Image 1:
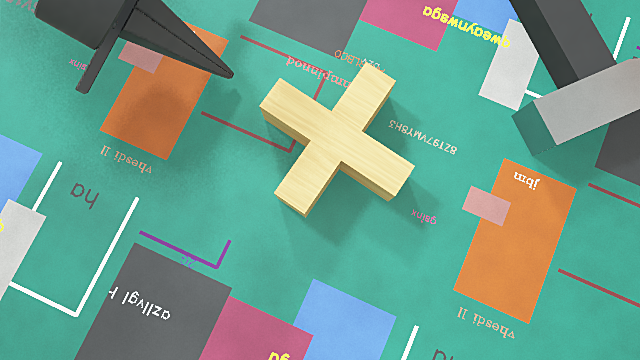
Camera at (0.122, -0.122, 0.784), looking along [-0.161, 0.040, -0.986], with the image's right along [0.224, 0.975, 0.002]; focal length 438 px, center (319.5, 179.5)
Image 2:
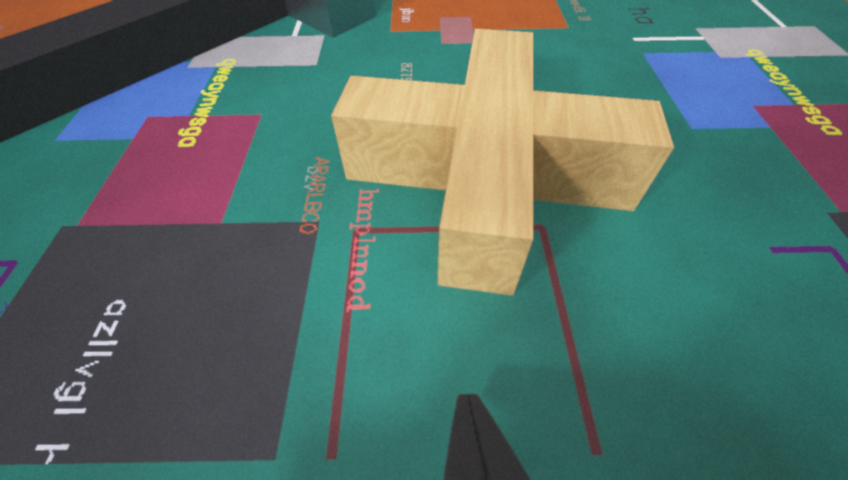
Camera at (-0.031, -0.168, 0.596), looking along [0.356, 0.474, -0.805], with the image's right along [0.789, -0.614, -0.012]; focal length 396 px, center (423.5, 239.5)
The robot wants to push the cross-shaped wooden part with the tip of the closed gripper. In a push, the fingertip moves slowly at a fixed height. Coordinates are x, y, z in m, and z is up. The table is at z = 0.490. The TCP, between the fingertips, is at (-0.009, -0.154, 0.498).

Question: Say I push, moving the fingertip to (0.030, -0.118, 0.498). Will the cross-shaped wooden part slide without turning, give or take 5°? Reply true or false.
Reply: true

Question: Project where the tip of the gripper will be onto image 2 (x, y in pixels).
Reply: (482, 226)

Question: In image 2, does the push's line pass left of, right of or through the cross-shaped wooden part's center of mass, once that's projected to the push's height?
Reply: Through it
